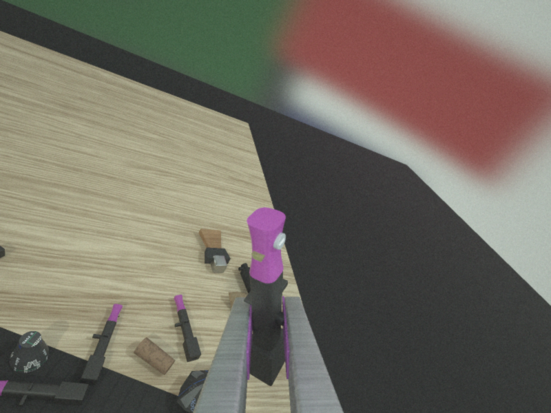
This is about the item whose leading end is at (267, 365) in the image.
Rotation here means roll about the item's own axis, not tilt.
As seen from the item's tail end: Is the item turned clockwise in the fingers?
yes
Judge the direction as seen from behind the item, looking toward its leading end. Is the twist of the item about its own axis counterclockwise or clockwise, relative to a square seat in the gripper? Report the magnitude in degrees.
31° clockwise
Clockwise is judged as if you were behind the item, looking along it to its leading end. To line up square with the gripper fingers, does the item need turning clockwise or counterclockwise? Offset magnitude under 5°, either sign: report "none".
counterclockwise
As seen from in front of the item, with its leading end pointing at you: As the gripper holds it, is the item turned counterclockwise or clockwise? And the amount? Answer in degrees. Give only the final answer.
31° counterclockwise
